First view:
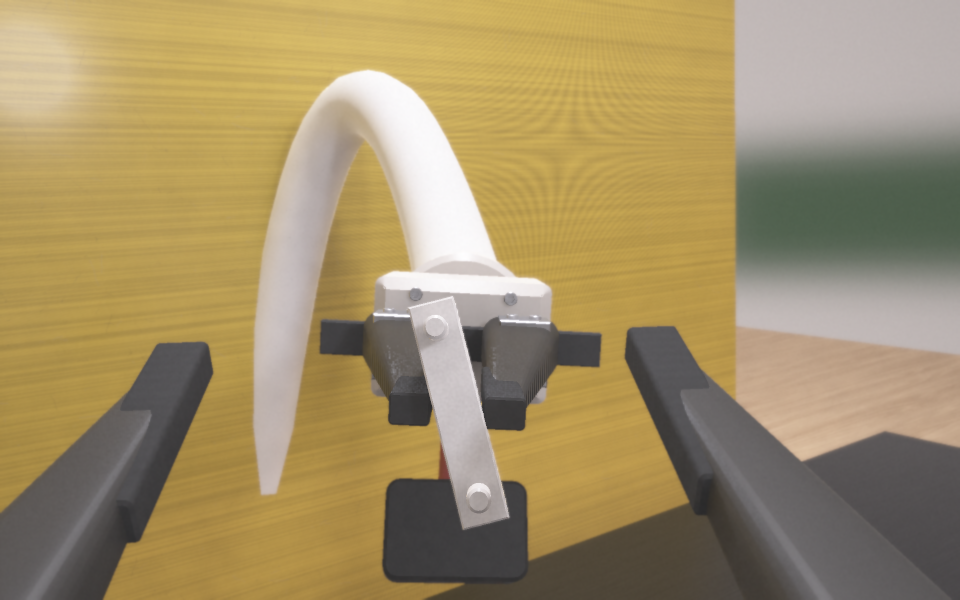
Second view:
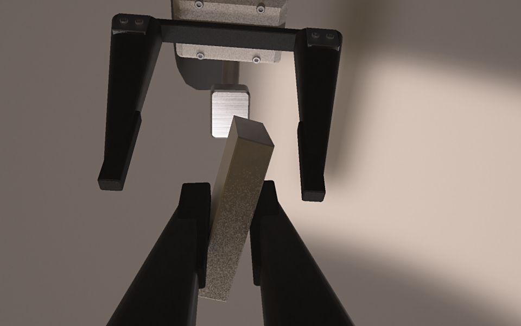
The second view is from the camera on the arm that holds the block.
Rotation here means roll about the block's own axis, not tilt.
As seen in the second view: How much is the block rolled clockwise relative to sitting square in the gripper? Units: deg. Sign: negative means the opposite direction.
17
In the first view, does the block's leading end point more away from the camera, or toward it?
Toward
